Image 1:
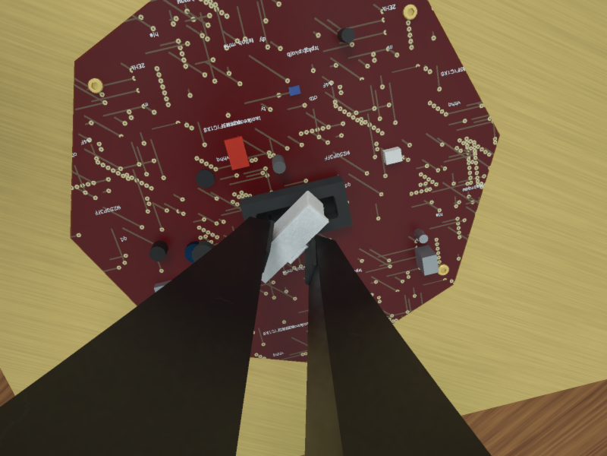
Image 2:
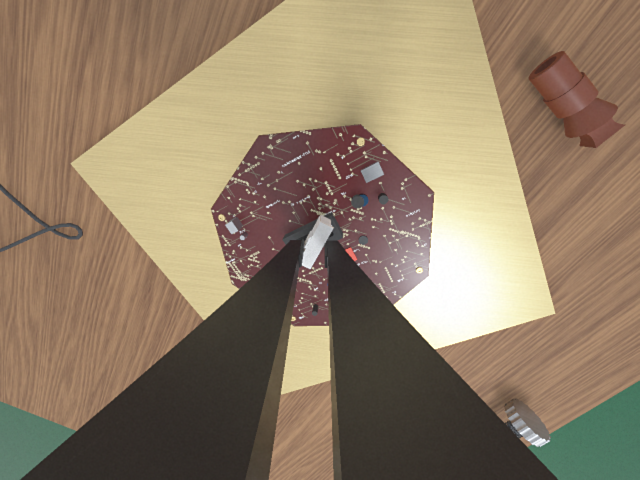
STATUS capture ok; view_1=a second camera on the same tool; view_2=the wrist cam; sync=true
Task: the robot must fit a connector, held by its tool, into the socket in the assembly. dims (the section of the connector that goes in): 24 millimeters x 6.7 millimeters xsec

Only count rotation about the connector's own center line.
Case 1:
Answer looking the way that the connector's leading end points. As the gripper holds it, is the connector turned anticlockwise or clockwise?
clockwise
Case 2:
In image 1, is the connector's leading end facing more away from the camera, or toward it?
away
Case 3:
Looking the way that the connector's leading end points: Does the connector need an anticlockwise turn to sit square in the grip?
yes
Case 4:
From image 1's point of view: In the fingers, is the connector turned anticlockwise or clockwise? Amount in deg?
clockwise, 26.5°
